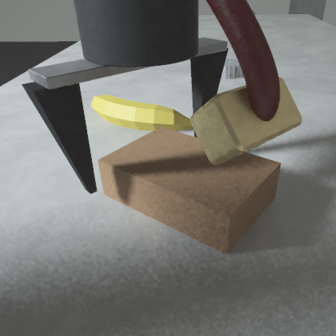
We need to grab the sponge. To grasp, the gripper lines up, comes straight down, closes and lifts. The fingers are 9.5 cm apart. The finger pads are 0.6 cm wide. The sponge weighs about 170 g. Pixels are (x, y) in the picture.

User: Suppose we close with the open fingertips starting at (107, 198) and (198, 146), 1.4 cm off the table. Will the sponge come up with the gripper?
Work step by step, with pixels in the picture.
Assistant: Way in: clear.
The fingers overlap it by 1.5 cm from their tips.
Width at the pads: 6.8 cm
Once gripped, the pads press on it about 5° from head-on.
Weight: about 170 g
Center of mass: (188, 179), 2.7 cm horizontally from the middle of where it's gripped
The pads can hold that.
Answer: Yes
